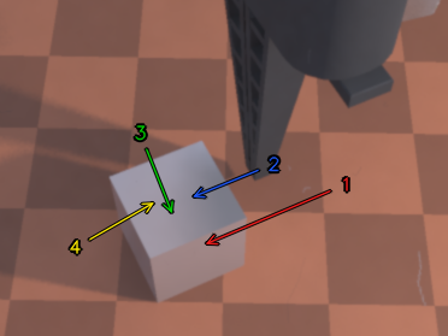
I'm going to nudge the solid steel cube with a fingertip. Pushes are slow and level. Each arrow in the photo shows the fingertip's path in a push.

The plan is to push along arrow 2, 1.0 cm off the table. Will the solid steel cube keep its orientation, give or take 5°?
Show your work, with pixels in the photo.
The push goes from (258, 170) to (194, 196).
In the photo, it goes mostly left.
The center of mass is at (179, 223). Projected to the push's height, it's at (180, 236).
The push's line passes above the center of mass.
Pushing left, above the center of mass, turns it counterclockwise.
Answer: No
